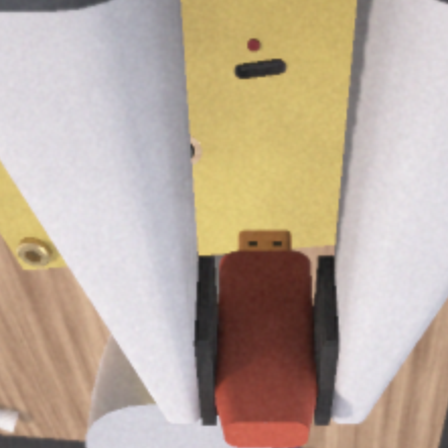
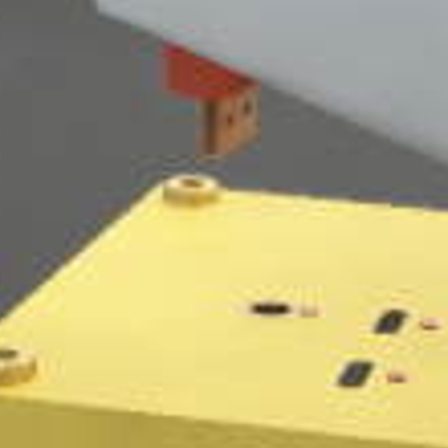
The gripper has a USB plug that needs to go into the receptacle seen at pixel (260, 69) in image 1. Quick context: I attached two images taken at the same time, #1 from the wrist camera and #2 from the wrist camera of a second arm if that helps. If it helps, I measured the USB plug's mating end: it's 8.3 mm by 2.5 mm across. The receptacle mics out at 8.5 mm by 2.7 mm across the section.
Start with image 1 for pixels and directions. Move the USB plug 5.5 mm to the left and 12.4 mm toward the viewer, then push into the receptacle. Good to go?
Not yet. Tilt the USB plug's tail end 7° to the left and 2° away from the viewer, pivoting on its leading end. Twist it 13° anticlockwise, as seen from its tail end. Then make that move, and guide it straight in.
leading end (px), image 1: (264, 234)
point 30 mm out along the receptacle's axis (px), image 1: (232, 203)
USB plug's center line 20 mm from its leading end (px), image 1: (265, 333)
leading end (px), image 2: (227, 145)
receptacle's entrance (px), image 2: (355, 374)
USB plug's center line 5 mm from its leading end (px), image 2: (226, 96)
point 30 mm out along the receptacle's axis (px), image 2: (368, 77)
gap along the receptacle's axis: 22.2 mm
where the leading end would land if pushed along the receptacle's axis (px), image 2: (222, 360)
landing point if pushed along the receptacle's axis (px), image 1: (281, 140)

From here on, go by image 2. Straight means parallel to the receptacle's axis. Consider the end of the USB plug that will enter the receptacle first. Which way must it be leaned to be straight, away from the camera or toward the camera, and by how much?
Toward the camera, 7°

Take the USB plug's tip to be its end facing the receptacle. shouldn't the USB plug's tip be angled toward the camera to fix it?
yes
